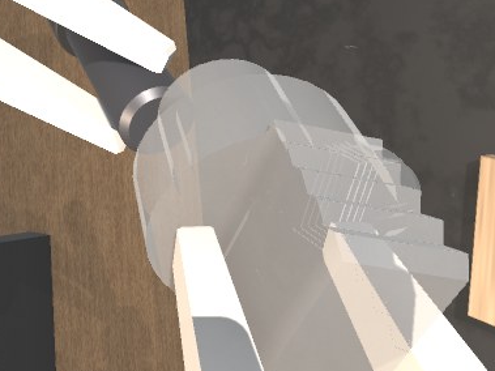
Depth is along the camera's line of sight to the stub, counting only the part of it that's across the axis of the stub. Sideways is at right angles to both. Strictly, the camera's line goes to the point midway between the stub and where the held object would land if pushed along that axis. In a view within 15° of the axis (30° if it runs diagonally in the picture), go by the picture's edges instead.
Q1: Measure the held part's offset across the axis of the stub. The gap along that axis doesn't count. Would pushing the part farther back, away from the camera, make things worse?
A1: No

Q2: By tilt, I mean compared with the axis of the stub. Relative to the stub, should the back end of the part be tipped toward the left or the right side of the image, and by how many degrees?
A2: Toward the right side, 12 degrees

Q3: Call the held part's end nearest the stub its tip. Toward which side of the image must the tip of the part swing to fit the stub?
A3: Left

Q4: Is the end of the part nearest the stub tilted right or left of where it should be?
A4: right

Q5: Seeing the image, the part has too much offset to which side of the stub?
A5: The right
